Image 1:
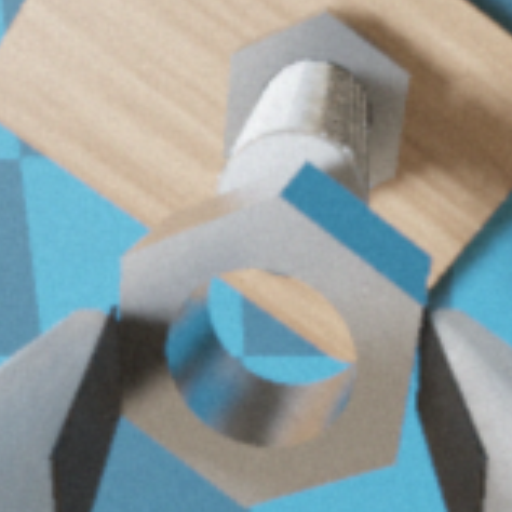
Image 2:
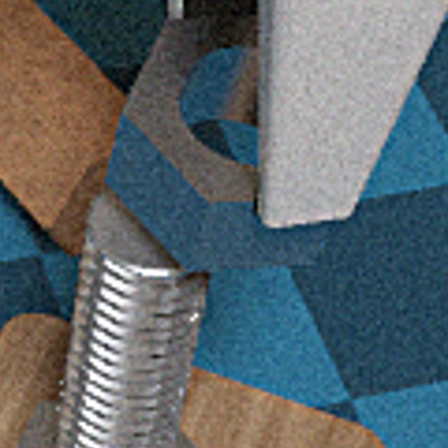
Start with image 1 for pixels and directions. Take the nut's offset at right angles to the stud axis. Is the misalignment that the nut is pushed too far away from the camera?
Yes

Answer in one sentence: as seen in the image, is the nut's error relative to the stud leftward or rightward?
Its error is rightward.

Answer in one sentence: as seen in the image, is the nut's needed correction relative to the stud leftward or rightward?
Its needed correction is leftward.

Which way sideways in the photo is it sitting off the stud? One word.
right

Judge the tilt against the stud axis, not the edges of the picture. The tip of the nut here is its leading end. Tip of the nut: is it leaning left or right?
Right.

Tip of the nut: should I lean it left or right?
Left.
